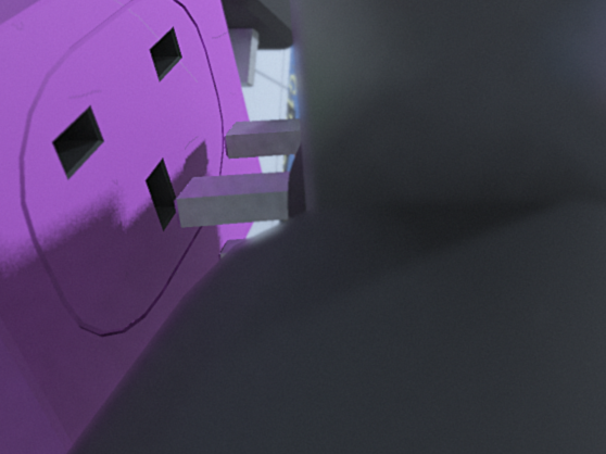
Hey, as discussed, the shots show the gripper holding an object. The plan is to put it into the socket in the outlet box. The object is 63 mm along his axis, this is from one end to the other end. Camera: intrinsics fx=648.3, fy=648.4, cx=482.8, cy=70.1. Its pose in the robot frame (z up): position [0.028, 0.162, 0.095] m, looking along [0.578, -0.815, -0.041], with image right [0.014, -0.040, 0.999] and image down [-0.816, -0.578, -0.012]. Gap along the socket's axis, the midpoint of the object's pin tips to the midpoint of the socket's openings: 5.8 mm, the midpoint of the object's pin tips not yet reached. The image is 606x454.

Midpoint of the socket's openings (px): (148, 151)
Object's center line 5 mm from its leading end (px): (251, 223)
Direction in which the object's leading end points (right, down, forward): [-0.99, 0.05, -0.09]
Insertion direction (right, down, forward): [-1.00, 0.01, 0.04]
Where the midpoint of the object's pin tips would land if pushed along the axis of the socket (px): (180, 226)
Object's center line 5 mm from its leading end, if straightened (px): (250, 226)
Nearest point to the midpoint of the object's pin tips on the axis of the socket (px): (189, 151)

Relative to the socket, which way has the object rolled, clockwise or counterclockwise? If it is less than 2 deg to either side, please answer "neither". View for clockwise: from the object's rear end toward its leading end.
Clockwise

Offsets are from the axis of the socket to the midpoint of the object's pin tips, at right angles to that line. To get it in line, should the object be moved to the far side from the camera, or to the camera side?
To the camera side, 10.4 mm.

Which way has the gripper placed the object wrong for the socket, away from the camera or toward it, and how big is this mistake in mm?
Away from the camera, 10.4 mm.

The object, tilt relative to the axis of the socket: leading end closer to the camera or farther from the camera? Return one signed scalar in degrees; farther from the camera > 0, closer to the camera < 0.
-7

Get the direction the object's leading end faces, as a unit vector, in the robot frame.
[-0.11, 0.09, -0.99]

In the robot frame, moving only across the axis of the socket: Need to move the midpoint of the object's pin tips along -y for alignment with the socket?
No

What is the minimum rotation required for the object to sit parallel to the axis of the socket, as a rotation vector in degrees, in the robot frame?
[-5, -6, 0]

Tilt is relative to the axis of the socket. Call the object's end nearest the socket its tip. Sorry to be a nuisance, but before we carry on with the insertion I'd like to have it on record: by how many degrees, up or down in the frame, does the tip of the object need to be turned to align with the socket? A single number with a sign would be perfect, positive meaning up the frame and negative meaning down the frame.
+4°
